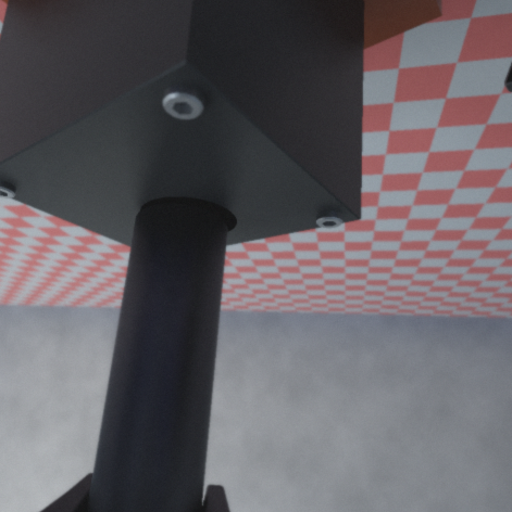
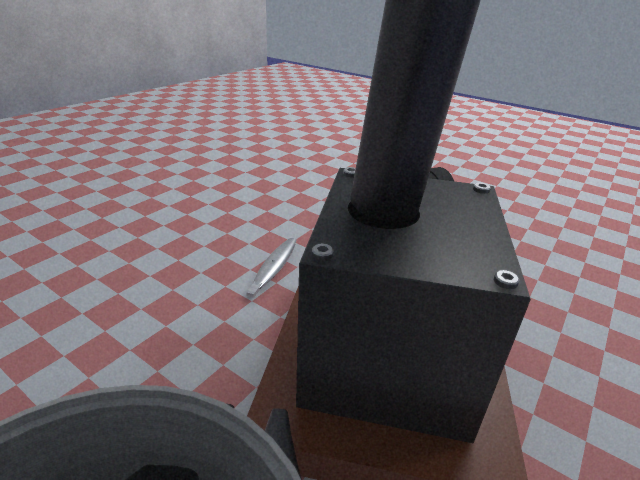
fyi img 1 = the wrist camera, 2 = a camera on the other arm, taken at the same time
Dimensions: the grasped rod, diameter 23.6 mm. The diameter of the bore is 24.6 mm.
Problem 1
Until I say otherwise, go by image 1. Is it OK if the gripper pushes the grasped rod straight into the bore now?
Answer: Not yet. Tilt the grasped rod's tail end 6 degrees farther from the camera, pivoting on its leading end. Shift the grasped rod 2 mm right and 2 mm closer to the camera. Then slide it straight in.
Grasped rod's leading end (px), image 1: (181, 227)
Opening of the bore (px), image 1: (188, 218)
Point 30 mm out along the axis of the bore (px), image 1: (176, 335)
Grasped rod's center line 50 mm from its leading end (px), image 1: (155, 428)
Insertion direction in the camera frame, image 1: [0.08, -0.97, 0.23]
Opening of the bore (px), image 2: (383, 210)
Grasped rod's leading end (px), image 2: (384, 202)
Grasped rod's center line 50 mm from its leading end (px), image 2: (421, 47)
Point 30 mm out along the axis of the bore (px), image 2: (395, 123)
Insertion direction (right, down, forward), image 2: [-0.04, 0.84, 0.54]
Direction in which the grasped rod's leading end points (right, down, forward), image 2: [-0.11, 0.80, 0.59]
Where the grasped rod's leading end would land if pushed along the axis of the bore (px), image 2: (383, 207)
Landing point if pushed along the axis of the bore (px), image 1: (182, 220)
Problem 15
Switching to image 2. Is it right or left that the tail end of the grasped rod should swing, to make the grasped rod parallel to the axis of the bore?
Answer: Left
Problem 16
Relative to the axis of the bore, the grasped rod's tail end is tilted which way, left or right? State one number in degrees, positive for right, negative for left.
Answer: 5
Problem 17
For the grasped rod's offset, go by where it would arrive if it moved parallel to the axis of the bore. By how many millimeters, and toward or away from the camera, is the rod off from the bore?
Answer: 2 mm away from the camera.
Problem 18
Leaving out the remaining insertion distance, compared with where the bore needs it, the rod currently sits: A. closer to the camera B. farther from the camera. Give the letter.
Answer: B
